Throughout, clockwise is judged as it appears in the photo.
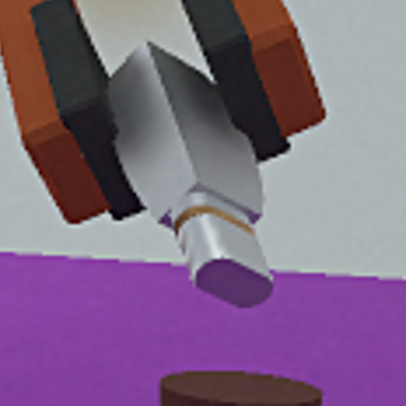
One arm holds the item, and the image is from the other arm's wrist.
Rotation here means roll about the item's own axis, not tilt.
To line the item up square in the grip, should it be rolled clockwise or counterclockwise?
clockwise
